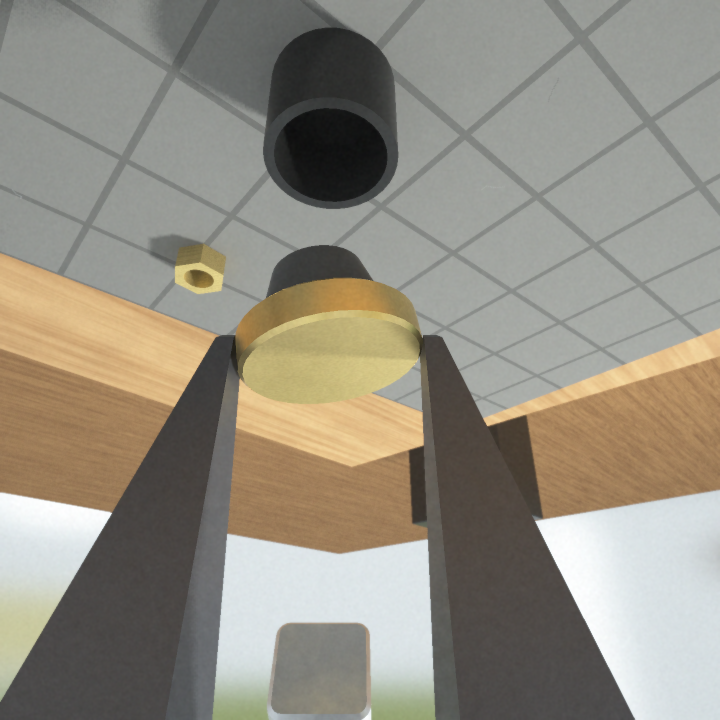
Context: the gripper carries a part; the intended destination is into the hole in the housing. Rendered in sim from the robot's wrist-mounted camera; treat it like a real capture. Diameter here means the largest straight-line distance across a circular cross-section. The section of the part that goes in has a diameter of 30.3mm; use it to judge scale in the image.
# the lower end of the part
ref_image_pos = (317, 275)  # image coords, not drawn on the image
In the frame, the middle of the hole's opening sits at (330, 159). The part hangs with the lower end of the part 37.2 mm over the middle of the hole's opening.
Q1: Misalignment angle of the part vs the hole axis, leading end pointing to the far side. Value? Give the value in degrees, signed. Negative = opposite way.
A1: -0.8

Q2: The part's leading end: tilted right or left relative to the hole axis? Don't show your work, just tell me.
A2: Left

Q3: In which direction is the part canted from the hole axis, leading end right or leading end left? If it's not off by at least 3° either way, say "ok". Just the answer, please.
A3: Left

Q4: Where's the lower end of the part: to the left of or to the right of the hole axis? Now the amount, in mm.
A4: 2.2 mm left

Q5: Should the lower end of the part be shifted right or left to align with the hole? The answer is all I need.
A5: Right

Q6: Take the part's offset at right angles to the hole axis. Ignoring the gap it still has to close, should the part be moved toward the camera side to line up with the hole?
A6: Yes

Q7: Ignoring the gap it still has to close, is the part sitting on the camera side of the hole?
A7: No

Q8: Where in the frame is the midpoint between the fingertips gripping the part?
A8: (330, 342)

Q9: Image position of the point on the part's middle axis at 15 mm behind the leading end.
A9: (326, 326)

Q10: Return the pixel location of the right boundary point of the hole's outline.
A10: (387, 163)

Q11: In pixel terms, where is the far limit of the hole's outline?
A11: (328, 201)

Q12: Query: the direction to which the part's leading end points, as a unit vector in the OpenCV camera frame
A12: [-0.17, -0.88, 0.44]

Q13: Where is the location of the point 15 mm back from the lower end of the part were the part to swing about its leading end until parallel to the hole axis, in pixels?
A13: (315, 326)

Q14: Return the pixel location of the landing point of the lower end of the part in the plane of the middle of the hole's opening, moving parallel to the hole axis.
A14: (322, 170)
